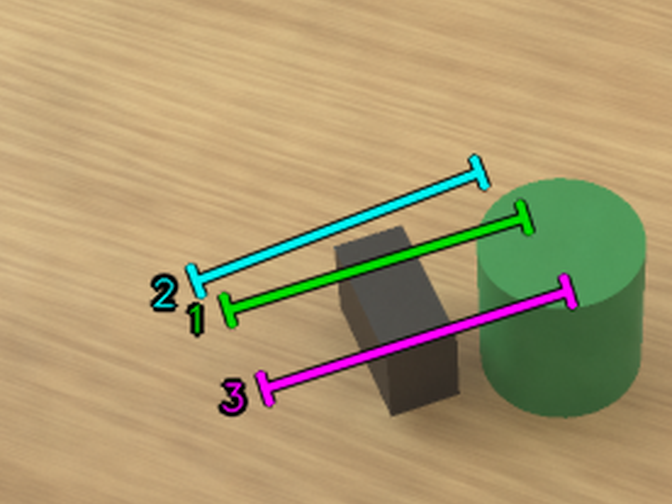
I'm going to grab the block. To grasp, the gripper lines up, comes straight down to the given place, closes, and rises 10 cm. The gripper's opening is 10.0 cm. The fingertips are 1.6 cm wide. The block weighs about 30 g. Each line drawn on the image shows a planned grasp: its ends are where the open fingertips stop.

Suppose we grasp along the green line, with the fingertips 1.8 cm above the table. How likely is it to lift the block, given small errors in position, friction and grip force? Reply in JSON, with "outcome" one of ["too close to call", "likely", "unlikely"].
{"outcome": "likely"}
